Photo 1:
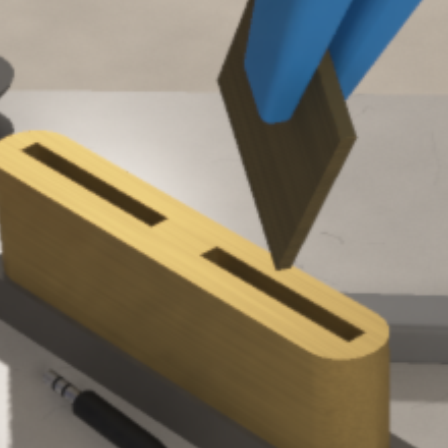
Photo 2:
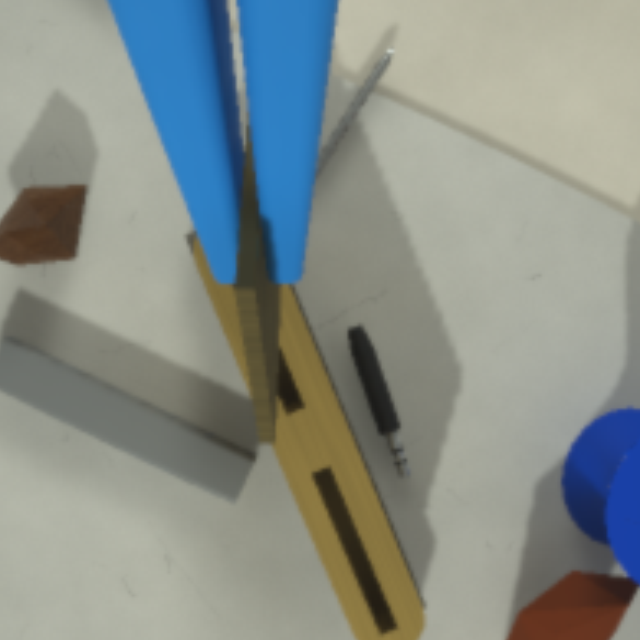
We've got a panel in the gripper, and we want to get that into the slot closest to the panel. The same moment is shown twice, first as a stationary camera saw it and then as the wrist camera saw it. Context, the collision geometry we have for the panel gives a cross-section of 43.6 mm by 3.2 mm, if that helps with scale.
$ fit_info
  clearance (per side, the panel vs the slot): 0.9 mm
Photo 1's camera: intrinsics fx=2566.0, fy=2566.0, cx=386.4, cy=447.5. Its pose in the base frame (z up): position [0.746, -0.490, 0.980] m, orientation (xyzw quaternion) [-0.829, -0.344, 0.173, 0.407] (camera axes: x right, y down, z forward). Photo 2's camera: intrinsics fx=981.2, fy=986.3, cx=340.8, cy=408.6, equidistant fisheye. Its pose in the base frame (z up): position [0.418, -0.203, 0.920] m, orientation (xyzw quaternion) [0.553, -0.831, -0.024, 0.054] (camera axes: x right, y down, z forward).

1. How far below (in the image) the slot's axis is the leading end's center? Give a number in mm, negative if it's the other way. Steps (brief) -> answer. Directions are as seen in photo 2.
Leading end at (271, 352), slot at (259, 324)
Gap along the axis ≈ 26.3 mm
Pushed straight in, it lands at (272, 347)
Its miss has a component of 23.2 px toward the bottom of the picture
Scale that way ≈ 4.16 px/mm
Offset = 23.2 / 4.16 = 5.6 mm
=> 5.6
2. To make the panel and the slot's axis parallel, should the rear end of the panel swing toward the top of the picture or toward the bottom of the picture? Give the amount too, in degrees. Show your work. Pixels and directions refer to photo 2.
Leading end at (271, 352)
50 mm back along its center line: (254, 203)
If it were straight, that would be at (268, 364)
The difference has a component of 163.8 px toward the top of the picture
At about 5.97 px/mm, that's 163.8 / 5.97 = 27.4 mm
Its rear end leans asin(27.4 / 50) = 33° that way, so its leading end points toward the bottom of the picture
=> 33 deg down
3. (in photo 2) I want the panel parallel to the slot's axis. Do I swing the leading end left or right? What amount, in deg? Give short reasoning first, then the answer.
Leading end at (271, 352)
50 mm back along its center line: (254, 203)
If it were straight, that would be at (268, 364)
The difference has a component of 15.6 px left
At about 5.95 px/mm, that's 15.6 / 5.95 = 2.6 mm
Its rear end leans asin(2.6 / 50) = 3° that way, so its leading end points right
=> 3 deg left
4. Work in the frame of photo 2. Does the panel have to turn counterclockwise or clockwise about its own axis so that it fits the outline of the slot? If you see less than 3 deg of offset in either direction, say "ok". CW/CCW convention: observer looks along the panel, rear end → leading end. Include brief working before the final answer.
Across its leading end, its midline runs from (263, 352) to (278, 352)
Matched to the slot, that would run from (264, 354) to (278, 349)
So it's rolled about 24° clockwise
=> Counterclockwise
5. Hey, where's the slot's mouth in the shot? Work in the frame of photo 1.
(280, 293)
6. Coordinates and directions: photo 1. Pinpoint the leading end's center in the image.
(253, 173)
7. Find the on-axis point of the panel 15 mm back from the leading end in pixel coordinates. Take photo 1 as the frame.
(268, 138)
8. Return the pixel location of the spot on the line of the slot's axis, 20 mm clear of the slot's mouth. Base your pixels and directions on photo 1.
(277, 210)
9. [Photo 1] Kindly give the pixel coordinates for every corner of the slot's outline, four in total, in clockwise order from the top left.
(199, 255), (216, 246), (366, 332), (348, 342)
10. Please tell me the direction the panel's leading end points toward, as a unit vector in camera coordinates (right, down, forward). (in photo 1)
[-0.25, 0.37, 0.90]
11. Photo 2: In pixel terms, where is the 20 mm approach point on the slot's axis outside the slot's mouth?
(257, 325)
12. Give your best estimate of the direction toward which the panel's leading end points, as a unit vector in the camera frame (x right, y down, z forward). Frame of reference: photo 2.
[0.00, 0.46, 0.89]
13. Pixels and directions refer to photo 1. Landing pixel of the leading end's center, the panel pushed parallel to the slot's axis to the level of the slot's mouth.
(258, 282)
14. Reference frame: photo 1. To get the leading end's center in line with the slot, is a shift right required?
Yes
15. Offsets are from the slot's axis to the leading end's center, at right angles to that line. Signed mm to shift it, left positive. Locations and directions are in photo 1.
-4.6 mm
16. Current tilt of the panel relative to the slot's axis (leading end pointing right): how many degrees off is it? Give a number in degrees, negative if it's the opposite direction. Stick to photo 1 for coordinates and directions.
-13
